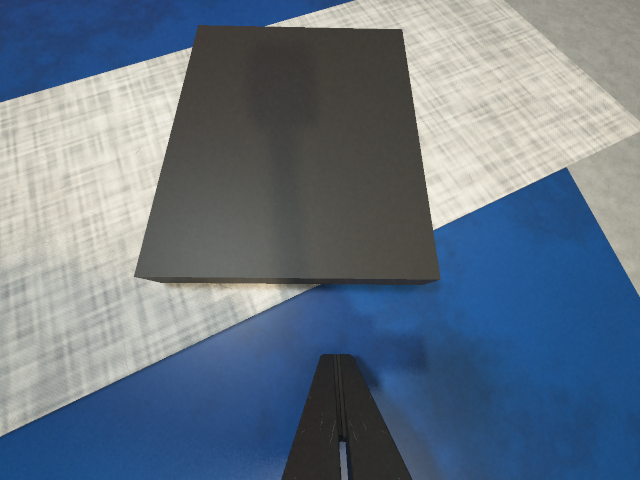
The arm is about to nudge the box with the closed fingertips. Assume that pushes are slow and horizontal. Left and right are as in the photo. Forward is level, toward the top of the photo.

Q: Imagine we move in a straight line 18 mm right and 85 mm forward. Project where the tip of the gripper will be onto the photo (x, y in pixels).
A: (362, 202)

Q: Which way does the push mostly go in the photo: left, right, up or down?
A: up

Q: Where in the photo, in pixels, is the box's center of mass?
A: (297, 139)

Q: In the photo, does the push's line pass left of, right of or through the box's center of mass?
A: Right of it

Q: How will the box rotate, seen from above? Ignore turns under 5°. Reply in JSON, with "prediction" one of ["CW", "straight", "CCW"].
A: {"prediction": "CCW"}

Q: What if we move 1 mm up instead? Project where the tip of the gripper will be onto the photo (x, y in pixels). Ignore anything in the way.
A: (336, 356)

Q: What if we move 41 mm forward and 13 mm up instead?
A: (336, 269)

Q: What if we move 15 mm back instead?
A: (336, 390)

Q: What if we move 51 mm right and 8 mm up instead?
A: (447, 358)

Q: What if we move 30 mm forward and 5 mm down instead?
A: (334, 294)
